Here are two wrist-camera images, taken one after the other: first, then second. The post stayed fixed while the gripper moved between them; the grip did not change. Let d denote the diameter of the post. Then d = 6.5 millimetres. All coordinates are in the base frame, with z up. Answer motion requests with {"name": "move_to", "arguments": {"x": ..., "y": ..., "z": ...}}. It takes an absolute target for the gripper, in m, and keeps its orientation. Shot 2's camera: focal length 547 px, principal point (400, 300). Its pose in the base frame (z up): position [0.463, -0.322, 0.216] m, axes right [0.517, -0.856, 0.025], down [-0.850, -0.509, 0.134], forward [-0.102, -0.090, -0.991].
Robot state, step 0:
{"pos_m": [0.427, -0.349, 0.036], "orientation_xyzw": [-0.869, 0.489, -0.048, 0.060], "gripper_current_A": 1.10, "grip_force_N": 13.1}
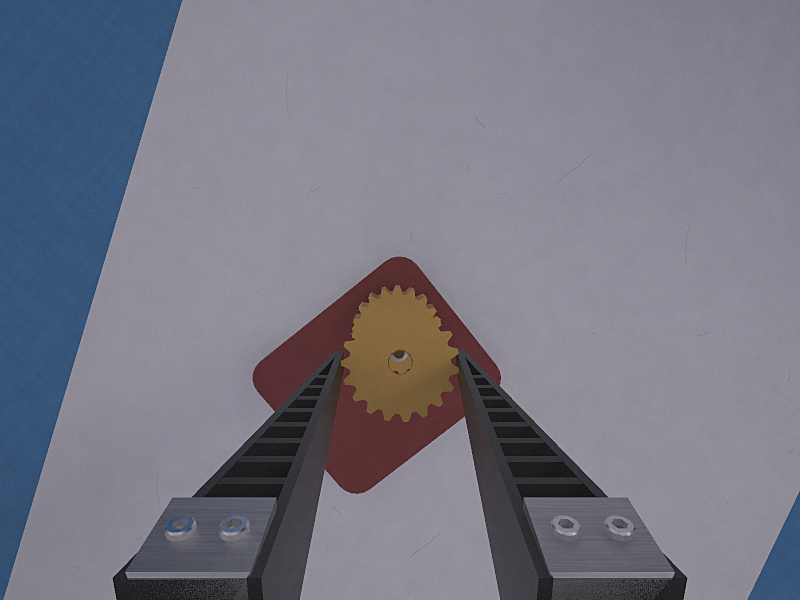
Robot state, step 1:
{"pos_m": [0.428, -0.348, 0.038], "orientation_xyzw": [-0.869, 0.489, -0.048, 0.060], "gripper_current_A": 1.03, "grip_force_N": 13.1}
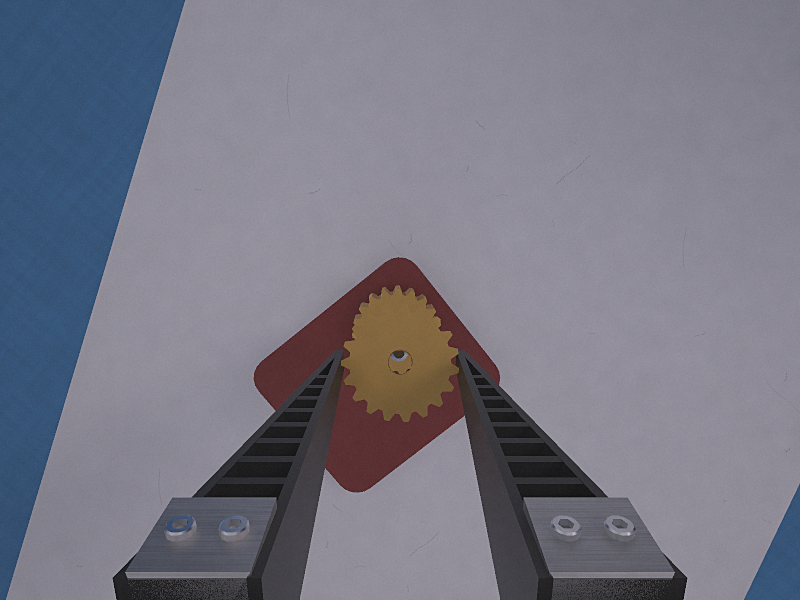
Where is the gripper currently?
[0.428, -0.348, 0.038]
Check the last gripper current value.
1.03 A
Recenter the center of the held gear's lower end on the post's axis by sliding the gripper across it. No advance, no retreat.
{"name": "move_to", "arguments": {"x": 0.429, "y": -0.347, "z": 0.038}}
